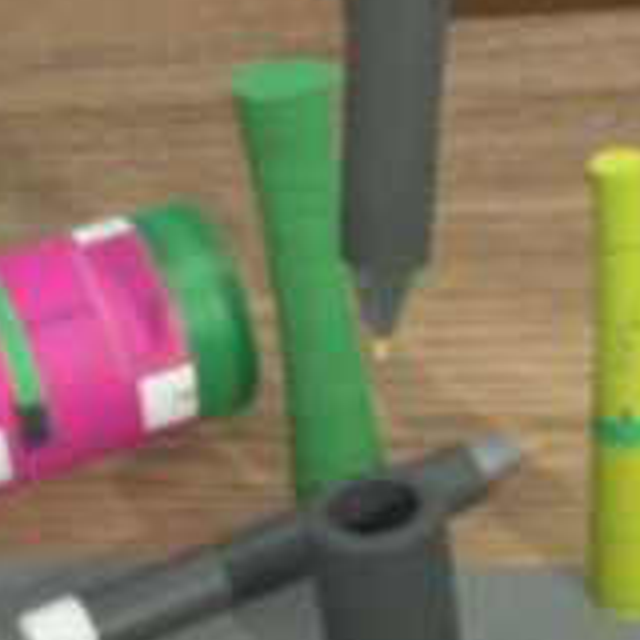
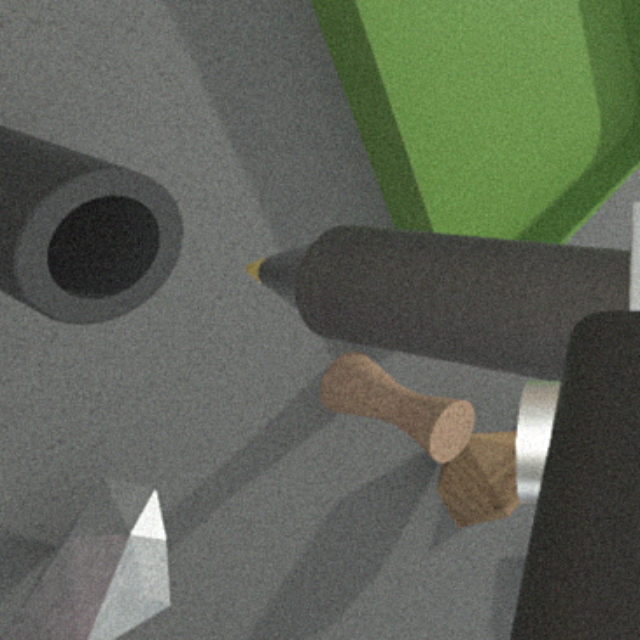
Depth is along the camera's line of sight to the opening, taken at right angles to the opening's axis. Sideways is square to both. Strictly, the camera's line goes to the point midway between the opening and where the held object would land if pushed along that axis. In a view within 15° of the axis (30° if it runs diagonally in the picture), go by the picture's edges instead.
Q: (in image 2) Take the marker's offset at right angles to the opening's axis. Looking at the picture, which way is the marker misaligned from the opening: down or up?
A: Up
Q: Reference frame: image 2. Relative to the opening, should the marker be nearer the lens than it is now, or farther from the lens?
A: Nearer
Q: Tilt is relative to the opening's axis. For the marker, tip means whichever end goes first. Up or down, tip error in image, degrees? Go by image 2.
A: Down 8.3°
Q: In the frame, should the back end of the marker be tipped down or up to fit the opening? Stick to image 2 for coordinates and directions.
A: down
